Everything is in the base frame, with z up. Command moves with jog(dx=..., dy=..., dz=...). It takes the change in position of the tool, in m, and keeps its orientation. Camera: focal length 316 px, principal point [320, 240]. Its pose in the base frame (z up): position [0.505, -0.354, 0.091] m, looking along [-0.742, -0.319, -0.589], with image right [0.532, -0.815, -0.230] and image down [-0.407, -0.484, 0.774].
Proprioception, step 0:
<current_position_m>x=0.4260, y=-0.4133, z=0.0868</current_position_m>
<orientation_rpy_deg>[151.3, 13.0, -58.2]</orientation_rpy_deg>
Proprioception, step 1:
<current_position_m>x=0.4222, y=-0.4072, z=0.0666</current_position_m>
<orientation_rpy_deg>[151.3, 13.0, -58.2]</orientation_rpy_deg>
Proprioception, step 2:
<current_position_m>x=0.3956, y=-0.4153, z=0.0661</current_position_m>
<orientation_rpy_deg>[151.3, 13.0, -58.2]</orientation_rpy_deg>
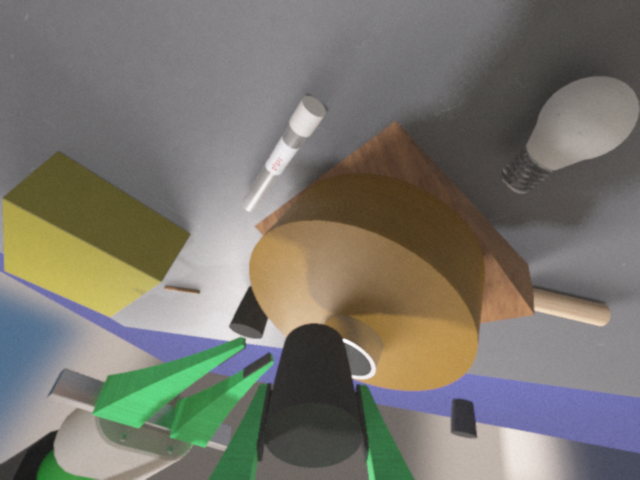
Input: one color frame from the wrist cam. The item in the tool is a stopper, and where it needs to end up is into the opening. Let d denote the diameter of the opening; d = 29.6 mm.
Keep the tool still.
jog(dx=0.0000, dy=0.0000, dz=0.0000)
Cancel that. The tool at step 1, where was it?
x=0.4222, y=-0.4072, z=0.0666
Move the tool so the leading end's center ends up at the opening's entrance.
jog(dx=-0.0160, dy=-0.0258, dz=-0.0072)
